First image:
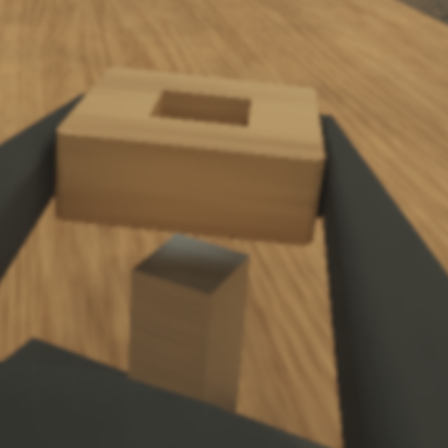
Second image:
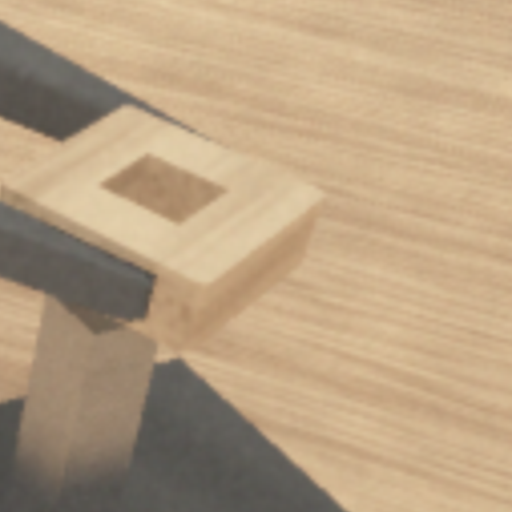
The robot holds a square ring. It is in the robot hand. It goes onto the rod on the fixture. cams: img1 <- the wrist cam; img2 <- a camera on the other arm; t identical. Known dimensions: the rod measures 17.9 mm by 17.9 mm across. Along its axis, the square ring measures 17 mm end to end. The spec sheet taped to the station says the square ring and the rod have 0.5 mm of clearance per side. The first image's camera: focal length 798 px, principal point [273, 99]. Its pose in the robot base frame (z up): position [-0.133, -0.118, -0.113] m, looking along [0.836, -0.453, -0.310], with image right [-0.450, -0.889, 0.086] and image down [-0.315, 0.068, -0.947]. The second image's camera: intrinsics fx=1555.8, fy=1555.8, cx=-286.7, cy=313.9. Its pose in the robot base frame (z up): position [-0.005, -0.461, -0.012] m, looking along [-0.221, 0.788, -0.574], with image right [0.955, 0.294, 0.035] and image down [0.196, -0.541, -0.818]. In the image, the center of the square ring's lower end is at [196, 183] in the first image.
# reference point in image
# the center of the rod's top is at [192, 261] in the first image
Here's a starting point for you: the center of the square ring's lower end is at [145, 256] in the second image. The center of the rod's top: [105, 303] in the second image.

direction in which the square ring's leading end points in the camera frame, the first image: [-0.11, 0.95, 0.28]
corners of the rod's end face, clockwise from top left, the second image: [46, 289], [115, 273], [165, 317], [93, 335]
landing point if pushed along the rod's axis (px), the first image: [192, 246]
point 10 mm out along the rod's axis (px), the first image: [195, 217]

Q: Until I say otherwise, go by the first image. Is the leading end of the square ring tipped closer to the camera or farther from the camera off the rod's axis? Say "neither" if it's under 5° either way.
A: neither

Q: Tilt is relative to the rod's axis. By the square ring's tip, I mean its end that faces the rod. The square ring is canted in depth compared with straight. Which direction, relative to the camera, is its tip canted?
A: Toward the camera
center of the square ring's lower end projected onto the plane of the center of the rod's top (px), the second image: [132, 314]
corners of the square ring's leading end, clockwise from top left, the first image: [107, 135], [306, 156], [313, 247], [51, 220]
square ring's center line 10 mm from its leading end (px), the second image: [156, 215]
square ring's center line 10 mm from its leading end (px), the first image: [200, 138]
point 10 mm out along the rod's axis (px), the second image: [113, 264]
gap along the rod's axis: 15 mm

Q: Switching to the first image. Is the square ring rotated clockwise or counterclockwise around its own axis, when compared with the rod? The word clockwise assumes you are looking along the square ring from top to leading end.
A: counterclockwise

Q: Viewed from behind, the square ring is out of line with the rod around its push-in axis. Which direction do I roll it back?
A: Clockwise

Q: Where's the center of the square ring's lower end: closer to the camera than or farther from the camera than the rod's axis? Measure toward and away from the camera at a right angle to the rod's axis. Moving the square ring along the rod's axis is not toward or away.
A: farther

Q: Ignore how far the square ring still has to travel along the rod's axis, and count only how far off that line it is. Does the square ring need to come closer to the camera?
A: Yes.
